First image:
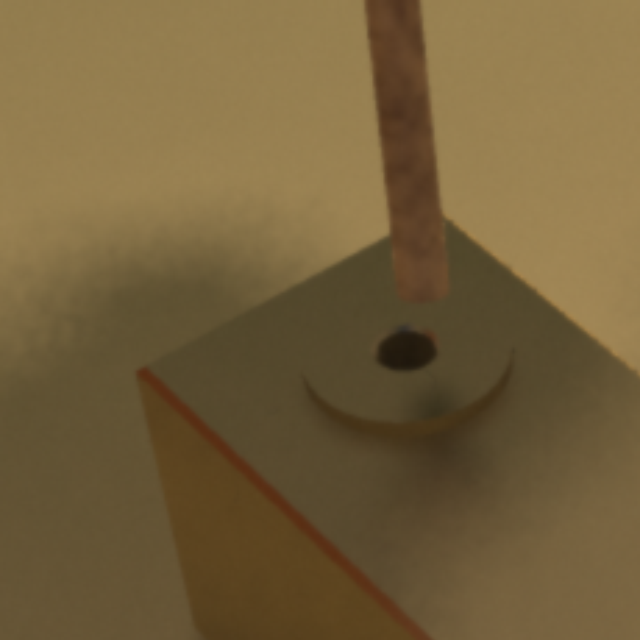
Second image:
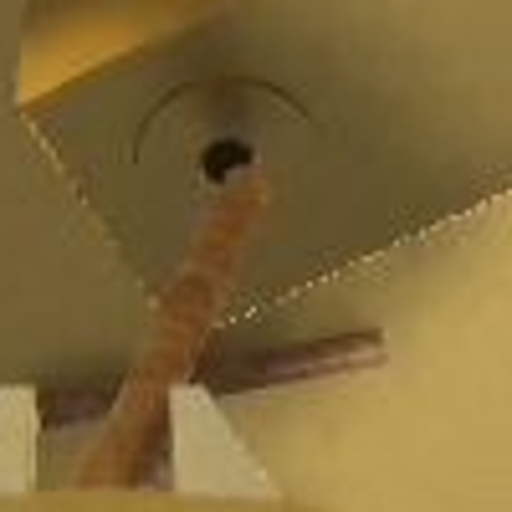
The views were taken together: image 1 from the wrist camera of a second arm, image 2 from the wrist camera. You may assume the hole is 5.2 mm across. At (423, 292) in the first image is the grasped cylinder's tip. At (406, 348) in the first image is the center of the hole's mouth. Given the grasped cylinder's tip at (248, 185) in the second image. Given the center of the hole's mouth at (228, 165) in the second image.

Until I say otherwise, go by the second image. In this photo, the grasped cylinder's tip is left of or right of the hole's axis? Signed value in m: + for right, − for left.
0.0016

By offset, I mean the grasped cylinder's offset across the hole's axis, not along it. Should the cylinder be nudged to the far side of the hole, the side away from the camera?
Yes

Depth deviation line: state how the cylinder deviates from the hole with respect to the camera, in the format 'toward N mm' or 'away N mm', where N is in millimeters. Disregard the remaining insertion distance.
toward 1.7 mm

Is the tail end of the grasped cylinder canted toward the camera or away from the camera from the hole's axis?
toward
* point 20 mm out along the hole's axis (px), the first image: (384, 150)
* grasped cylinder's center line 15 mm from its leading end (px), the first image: (403, 109)
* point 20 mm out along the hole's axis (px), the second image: (242, 285)
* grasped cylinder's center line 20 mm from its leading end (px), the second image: (191, 306)
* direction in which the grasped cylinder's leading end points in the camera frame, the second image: [0.31, -0.41, 0.86]
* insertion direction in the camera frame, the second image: [0.00, -0.44, 0.90]
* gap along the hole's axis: 0.0068 m
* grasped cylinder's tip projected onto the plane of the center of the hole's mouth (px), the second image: (242, 148)
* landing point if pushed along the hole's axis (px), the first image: (430, 355)
